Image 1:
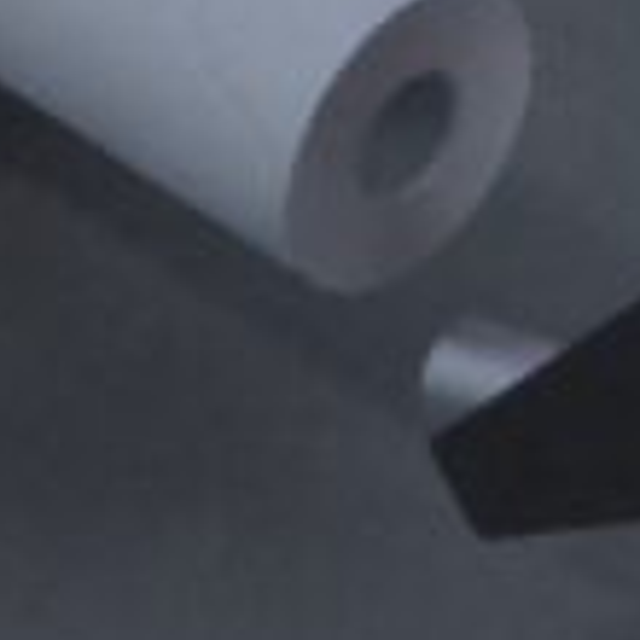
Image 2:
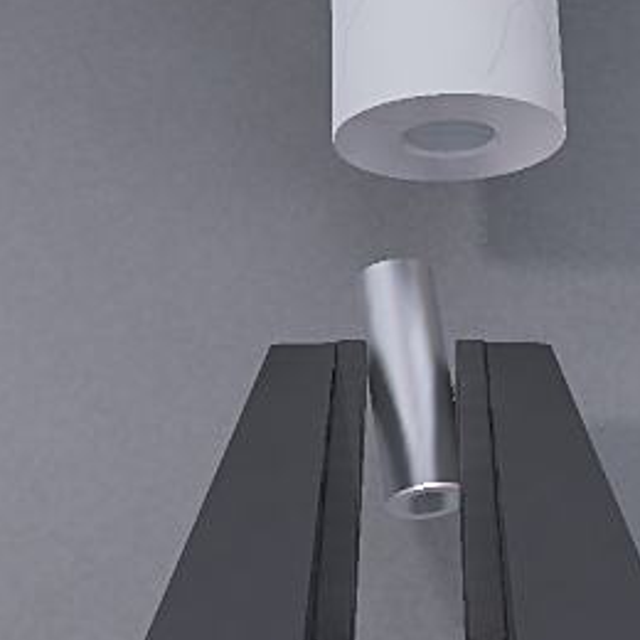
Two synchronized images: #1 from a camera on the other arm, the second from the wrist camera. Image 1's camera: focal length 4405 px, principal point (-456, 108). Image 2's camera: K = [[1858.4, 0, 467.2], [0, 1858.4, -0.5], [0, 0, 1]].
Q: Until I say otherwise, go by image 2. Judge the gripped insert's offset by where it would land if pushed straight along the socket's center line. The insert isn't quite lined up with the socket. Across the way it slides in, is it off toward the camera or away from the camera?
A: away
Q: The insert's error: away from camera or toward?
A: Away from the camera.
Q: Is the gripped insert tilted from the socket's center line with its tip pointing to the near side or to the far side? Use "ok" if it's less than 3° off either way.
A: Far side
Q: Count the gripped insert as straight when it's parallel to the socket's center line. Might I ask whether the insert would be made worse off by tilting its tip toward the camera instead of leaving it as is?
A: No
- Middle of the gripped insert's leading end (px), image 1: (459, 375)
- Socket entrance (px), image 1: (410, 139)
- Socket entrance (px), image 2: (449, 139)
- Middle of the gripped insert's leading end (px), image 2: (394, 278)
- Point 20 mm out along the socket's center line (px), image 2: (459, 405)
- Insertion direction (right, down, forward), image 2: [-0.04, -0.90, 0.44]
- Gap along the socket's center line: 8.1 mm
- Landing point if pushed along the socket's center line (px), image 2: (391, 179)
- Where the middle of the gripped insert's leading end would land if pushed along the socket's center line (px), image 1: (341, 299)
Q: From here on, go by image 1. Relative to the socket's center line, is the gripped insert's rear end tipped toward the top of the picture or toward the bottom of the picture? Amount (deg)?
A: 12° up
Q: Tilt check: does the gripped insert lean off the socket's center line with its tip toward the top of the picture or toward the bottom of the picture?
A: Down
